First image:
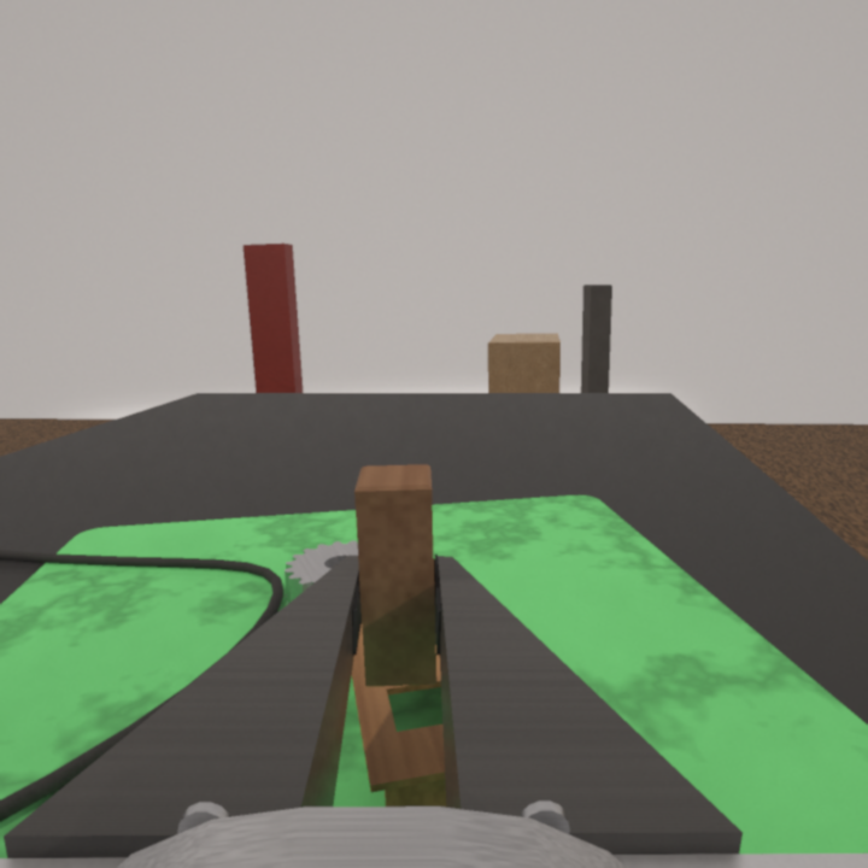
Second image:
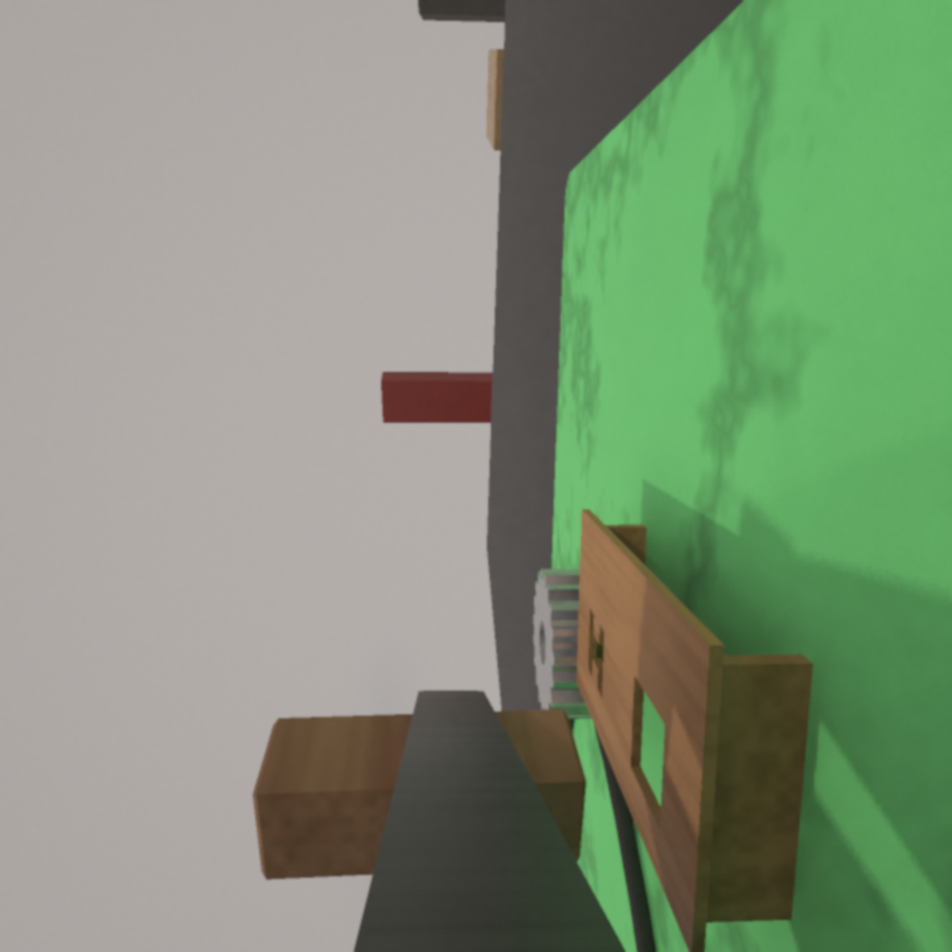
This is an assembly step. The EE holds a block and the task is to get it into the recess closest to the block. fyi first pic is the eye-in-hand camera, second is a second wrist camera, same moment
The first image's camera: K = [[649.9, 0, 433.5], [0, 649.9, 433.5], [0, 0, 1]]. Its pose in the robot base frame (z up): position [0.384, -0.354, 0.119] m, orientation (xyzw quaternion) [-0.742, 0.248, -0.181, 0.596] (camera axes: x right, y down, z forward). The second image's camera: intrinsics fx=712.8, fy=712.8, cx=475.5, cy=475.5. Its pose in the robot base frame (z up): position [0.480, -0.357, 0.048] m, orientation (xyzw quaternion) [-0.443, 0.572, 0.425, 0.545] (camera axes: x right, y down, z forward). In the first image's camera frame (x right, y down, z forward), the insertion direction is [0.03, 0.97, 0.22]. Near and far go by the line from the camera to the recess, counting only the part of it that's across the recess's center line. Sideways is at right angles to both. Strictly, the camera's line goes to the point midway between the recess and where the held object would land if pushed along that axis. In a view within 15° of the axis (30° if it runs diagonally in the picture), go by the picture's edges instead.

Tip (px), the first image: (402, 666)
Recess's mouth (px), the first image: (425, 703)
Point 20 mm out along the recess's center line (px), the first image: (422, 632)
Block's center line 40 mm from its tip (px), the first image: (396, 514)
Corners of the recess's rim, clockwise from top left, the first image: (386, 689), (450, 679), (466, 720), (396, 731)
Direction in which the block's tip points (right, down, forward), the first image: [0.02, 0.97, 0.25]
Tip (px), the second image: (573, 783)
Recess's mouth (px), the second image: (646, 747)
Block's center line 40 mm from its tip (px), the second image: (328, 793)
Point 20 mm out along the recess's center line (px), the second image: (526, 749)
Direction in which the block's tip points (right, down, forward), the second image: [1.00, -0.01, 0.07]
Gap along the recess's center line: 12.2 mm
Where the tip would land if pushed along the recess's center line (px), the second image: (646, 782)
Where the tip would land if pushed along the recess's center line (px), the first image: (403, 710)
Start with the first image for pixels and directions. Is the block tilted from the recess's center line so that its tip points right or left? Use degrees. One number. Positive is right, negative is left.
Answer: 0
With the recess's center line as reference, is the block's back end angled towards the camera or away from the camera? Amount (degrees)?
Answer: Towards, 1°
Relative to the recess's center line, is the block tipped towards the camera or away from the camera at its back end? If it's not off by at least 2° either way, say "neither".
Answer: neither
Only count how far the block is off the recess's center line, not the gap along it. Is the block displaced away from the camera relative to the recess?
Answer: No
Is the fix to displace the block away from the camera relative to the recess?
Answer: Yes
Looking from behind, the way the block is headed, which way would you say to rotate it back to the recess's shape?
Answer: Counterclockwise.
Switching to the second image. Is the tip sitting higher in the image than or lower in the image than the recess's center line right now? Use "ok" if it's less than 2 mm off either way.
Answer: Lower
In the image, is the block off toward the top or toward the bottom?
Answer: Bottom
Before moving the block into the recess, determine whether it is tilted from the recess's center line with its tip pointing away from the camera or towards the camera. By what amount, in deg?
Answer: Away, 1°
